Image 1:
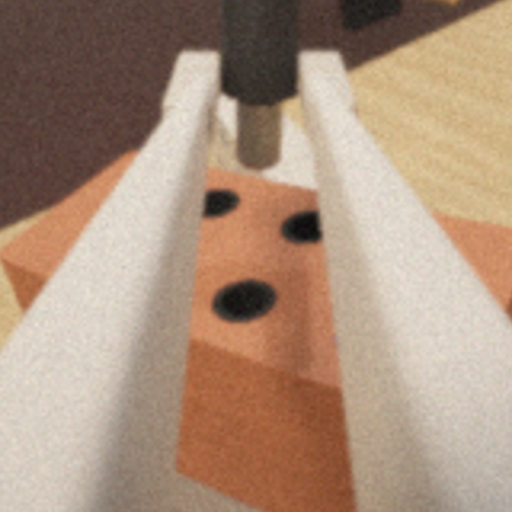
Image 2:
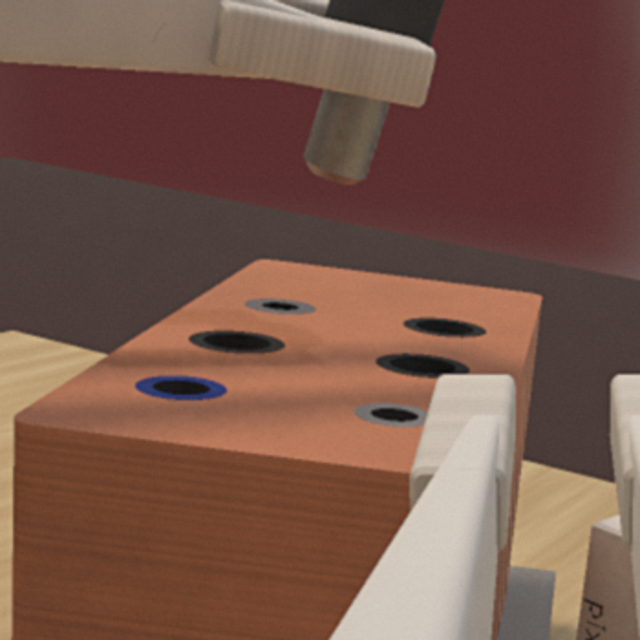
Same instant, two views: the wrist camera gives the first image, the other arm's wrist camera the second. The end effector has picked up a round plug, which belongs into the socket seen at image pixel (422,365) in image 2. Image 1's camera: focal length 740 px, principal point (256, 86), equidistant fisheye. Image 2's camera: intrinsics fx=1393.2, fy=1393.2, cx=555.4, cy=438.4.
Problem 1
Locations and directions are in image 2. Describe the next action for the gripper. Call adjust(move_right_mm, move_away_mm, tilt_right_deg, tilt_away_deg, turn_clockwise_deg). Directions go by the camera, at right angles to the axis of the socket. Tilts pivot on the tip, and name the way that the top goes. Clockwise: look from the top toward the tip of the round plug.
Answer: adjust(14.4, -1.8, -13, 4, 0)
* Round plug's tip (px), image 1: (258, 164)
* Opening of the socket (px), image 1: (309, 226)
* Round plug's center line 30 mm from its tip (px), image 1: (260, 4)
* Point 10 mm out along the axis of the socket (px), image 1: (304, 188)
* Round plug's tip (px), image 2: (332, 176)
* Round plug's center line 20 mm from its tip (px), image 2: (377, 30)
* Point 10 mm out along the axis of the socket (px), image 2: (429, 295)
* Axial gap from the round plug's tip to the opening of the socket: 24.4 mm
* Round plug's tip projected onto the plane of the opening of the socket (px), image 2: (318, 353)
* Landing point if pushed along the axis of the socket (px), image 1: (276, 266)
